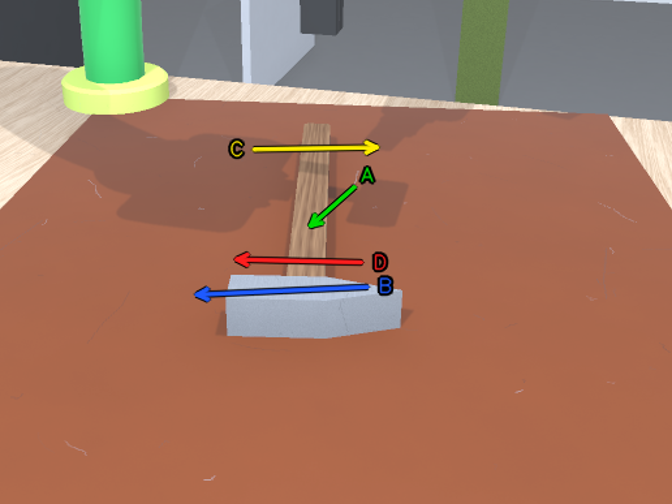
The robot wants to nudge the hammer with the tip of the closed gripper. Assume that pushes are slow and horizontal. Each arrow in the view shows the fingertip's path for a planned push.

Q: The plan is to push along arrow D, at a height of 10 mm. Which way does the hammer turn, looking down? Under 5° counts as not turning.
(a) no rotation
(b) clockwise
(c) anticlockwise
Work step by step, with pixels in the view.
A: The push goes from (361, 262) to (237, 259).
In the view, it goes mostly left.
The center of mass is at (300, 286).
The push's line passes above the center of mass.
Pushing left, above the center of mass, turns it counterclockwise.
Answer: c
